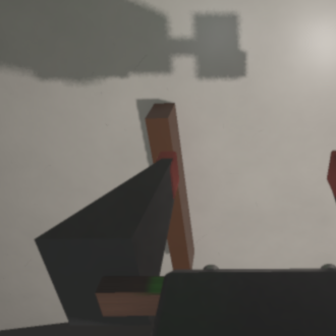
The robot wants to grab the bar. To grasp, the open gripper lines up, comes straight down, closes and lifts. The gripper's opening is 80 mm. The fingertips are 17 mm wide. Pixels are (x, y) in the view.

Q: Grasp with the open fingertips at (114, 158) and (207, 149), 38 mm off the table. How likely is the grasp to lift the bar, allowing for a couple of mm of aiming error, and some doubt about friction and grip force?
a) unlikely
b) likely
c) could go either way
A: a
